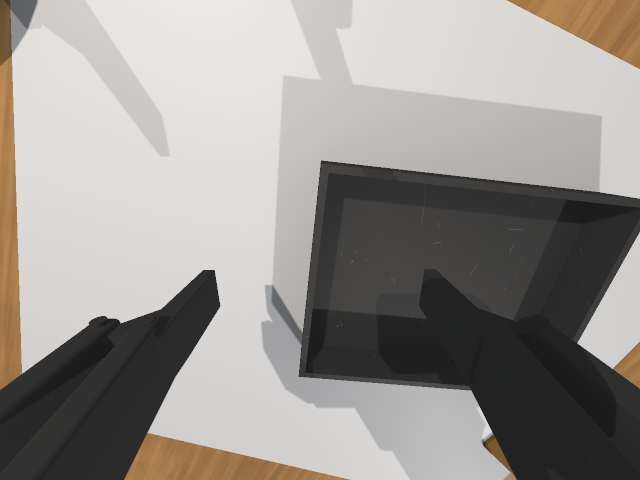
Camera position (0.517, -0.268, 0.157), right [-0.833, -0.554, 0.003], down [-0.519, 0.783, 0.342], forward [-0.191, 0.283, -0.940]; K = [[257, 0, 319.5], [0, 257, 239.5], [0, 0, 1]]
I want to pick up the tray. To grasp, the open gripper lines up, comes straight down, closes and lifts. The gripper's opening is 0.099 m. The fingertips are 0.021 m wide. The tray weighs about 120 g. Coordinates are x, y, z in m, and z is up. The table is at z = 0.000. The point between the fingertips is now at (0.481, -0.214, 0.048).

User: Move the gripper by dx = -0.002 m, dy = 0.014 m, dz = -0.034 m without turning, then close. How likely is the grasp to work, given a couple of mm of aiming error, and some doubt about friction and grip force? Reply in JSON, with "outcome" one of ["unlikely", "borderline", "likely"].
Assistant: {"outcome": "likely"}

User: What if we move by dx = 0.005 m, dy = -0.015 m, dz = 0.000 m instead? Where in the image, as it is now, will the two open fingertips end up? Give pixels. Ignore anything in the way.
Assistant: (222, 260) and (434, 259)

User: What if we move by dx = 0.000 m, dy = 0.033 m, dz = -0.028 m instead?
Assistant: (210, 304) and (369, 304)

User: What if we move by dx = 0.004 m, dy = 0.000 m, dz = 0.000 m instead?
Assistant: (209, 284) and (414, 283)

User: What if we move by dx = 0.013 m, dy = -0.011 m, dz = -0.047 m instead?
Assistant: (233, 227) and (389, 227)

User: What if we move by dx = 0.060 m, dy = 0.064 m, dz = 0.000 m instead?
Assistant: (56, 323) and (250, 322)

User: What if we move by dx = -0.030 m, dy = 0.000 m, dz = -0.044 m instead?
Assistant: (282, 276) and (430, 275)

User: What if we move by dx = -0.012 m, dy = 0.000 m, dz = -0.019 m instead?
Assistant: (249, 281) and (424, 280)
